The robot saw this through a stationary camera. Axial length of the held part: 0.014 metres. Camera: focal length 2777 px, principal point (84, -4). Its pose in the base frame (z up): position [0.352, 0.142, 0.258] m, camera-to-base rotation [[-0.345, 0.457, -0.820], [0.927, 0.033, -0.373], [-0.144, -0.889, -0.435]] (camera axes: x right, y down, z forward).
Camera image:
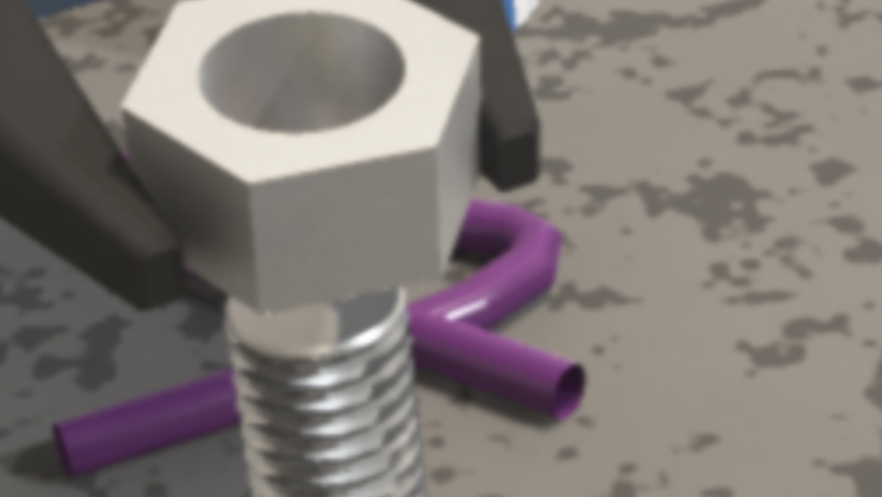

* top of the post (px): (314, 299)
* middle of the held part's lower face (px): (310, 203)
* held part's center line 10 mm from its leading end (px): (303, 106)
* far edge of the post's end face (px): (308, 255)
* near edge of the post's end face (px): (320, 347)
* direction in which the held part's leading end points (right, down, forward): [0.10, 0.82, 0.56]
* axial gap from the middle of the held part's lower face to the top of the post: 10.0 mm
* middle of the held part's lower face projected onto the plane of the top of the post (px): (323, 304)
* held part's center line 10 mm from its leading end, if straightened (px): (297, 98)
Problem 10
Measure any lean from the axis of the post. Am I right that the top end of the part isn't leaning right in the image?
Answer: No
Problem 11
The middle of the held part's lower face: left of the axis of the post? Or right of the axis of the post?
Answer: right
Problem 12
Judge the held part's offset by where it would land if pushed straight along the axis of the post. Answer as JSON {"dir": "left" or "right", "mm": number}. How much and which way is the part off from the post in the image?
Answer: {"dir": "right", "mm": 0.7}
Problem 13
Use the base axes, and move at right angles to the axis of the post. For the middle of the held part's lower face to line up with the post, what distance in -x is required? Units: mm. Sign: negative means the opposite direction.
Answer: 0.6
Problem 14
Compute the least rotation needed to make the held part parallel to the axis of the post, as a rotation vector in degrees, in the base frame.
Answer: [5, -7, 0]
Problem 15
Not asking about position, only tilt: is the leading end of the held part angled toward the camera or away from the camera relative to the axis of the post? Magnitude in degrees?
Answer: away, 8°
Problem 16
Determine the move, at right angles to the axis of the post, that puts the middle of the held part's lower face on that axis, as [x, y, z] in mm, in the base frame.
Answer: [-0.6, -1.0, 0.0]
